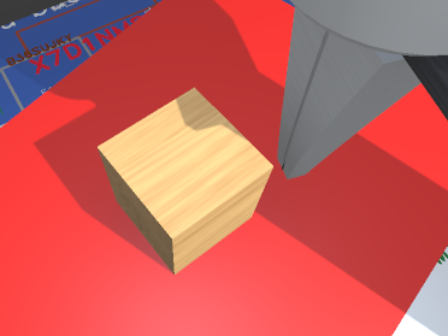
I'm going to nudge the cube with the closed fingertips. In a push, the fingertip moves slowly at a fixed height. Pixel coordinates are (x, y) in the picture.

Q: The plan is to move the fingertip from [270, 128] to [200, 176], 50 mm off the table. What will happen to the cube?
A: It slides, and turns clockwise by about 25° (seen from above).

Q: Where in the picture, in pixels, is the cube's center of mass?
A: [183, 186]

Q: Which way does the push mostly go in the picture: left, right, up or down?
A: left
